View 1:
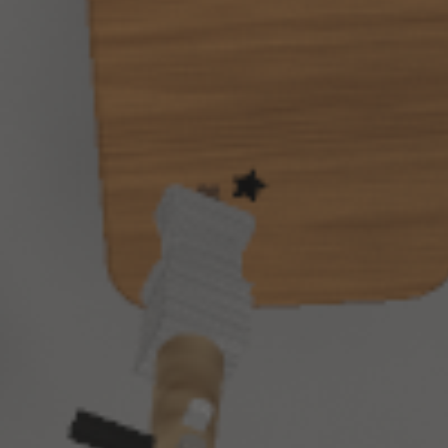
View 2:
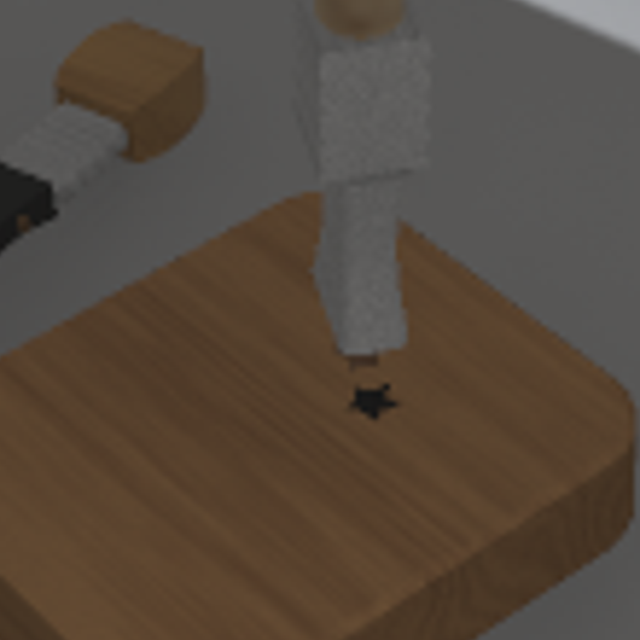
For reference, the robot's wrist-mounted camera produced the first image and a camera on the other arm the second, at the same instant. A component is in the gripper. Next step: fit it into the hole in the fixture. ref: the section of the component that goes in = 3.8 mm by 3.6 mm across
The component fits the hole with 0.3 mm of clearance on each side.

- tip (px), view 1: [207, 195]
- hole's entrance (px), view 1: [248, 185]
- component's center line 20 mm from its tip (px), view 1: [198, 285]
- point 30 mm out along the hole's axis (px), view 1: [258, 314]
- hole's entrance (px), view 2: [372, 401]
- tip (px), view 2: [359, 355]
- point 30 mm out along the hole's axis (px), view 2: [357, 116]
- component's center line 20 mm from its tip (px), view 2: [359, 163]
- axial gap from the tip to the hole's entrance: 12 mm
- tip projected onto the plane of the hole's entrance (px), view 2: [365, 460]
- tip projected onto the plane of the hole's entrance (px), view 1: [206, 152]
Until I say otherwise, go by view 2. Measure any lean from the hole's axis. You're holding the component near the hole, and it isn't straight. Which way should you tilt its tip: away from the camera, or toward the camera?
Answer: toward
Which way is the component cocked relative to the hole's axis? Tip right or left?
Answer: left
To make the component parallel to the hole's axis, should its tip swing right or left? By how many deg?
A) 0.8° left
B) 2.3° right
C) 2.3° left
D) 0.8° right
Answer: B
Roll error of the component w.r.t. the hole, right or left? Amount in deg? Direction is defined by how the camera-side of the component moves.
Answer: Hard to tell from this view: somewhere between 34.0° left and 1.0° right. A closer look or another angle would help.
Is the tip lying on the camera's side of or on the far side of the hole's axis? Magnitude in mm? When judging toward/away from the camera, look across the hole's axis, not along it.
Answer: camera's side, 7 mm
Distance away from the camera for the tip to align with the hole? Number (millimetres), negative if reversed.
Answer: 7
